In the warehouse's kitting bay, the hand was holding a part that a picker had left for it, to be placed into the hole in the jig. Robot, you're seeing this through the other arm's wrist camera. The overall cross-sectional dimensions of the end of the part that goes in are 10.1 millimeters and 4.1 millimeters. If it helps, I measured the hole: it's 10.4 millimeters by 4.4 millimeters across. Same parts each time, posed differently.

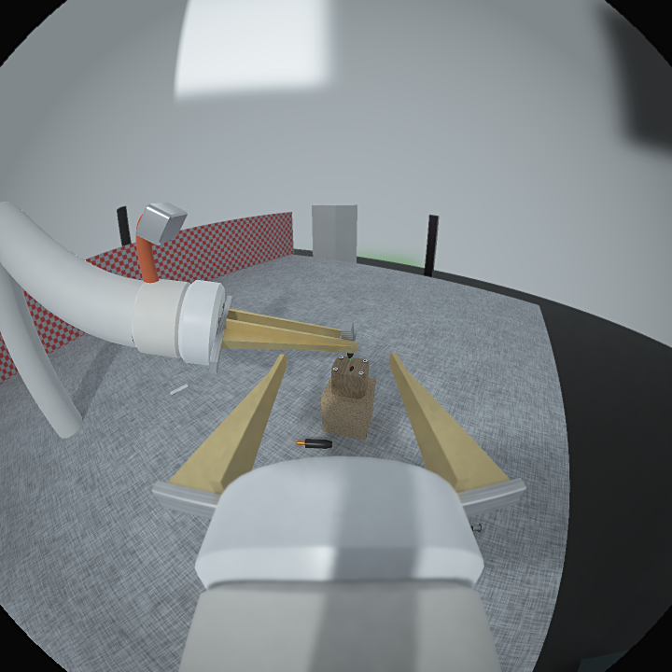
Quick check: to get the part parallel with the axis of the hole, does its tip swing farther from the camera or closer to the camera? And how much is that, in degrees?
13 degrees closer

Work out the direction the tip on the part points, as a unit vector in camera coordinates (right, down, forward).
[0.14, 0.75, 0.65]

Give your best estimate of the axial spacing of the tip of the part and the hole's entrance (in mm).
17

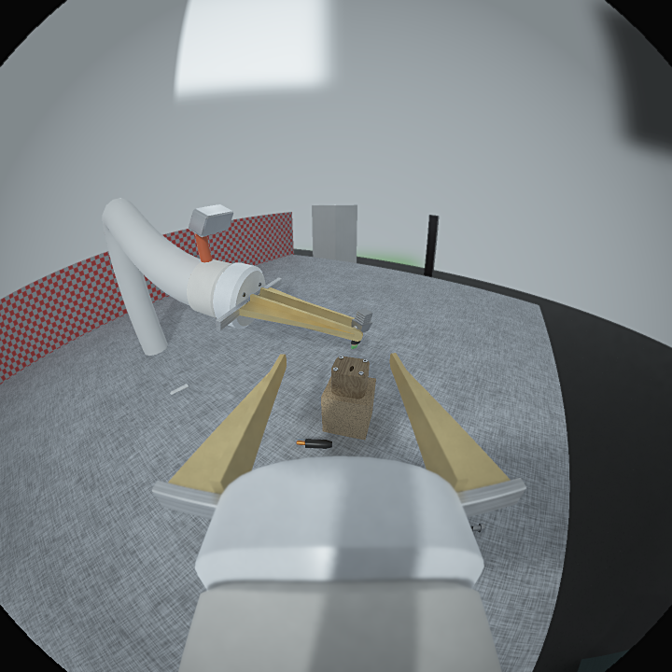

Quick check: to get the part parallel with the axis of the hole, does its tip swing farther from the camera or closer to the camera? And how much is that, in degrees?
2 degrees closer

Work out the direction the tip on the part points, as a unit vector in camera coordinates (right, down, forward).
[-0.22, 0.82, 0.52]

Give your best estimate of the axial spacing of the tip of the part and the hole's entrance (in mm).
26

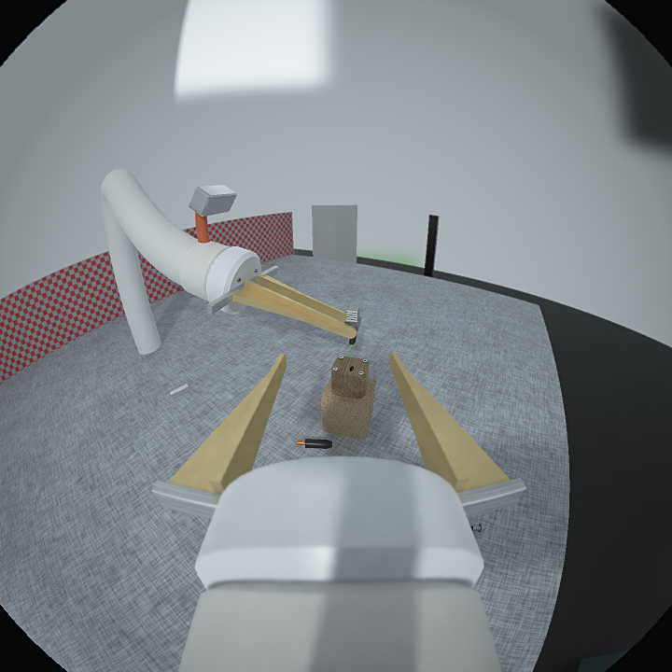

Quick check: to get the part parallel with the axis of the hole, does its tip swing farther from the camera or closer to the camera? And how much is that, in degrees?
0 degrees

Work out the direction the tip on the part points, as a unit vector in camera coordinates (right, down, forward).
[0.00, 0.87, 0.49]

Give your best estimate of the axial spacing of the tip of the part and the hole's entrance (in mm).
28

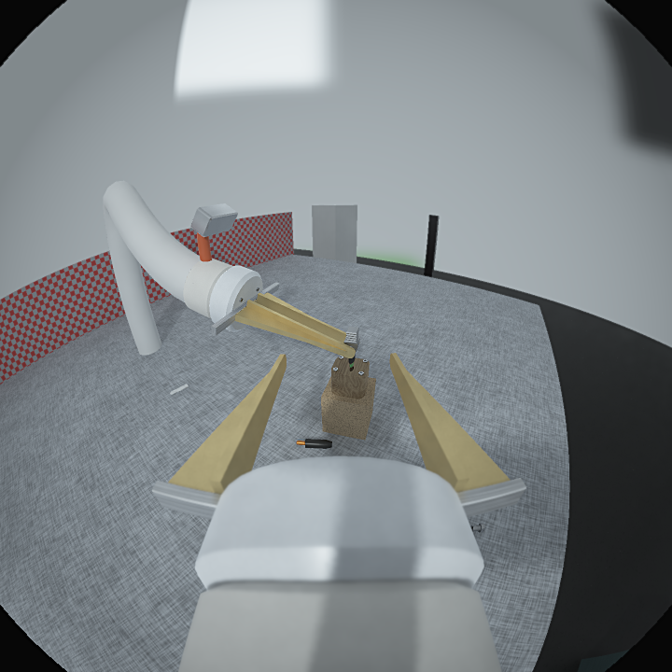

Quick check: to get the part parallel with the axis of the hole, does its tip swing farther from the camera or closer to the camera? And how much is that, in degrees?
1 degree closer

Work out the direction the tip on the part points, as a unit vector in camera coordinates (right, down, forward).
[0.00, 0.87, 0.50]

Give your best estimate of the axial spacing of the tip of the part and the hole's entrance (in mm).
6

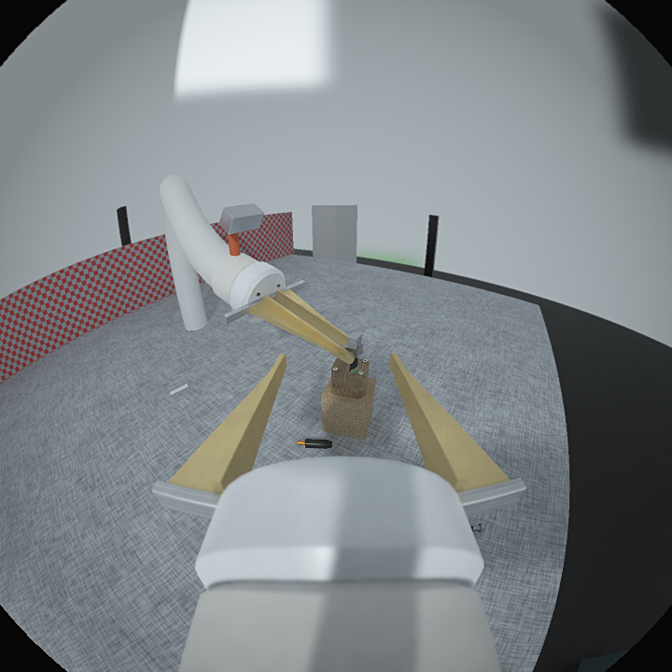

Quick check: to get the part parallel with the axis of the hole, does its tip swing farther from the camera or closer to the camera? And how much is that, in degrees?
0 degrees

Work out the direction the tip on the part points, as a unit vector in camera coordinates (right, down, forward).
[0.01, 0.87, 0.48]

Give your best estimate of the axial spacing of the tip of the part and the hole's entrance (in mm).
2

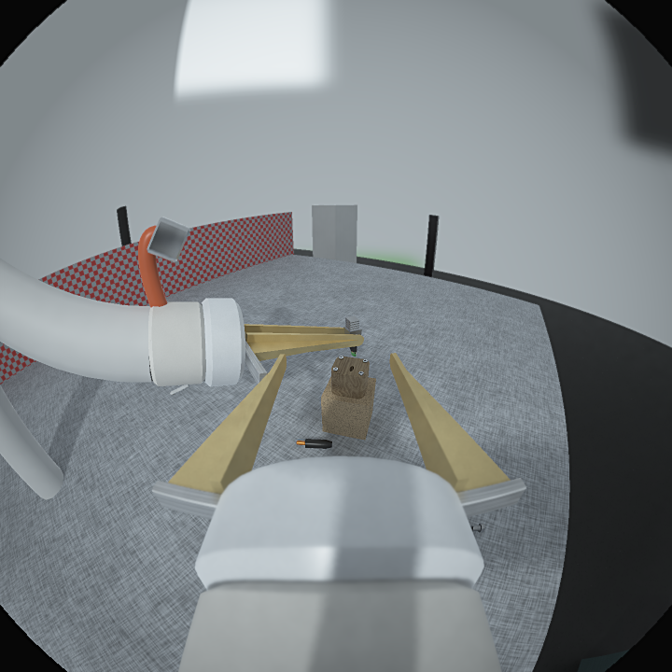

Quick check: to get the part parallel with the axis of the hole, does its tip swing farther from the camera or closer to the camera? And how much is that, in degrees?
4 degrees farther

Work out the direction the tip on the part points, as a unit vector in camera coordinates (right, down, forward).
[0.06, 0.90, 0.42]

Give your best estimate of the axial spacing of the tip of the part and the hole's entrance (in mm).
11

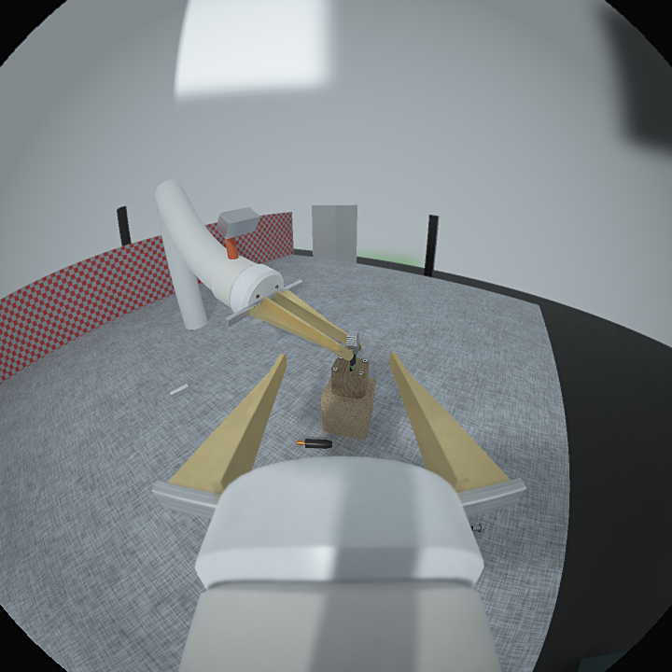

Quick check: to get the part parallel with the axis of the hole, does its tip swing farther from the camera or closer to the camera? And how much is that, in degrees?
1 degree closer

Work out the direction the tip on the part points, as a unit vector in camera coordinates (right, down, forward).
[0.04, 0.86, 0.51]

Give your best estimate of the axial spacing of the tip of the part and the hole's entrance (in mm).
0

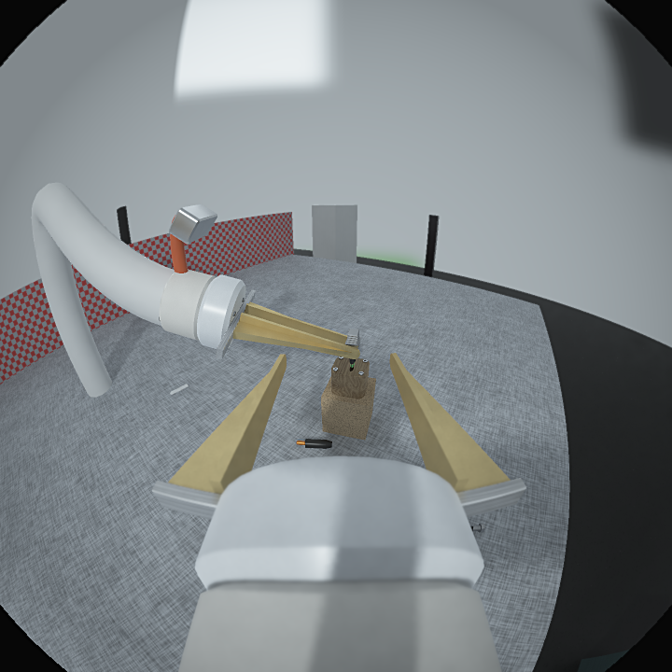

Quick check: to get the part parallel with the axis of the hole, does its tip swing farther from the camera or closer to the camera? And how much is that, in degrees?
4 degrees closer

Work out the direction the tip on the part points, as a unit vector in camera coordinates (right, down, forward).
[0.02, 0.84, 0.54]

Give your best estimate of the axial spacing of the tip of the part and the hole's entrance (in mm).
2
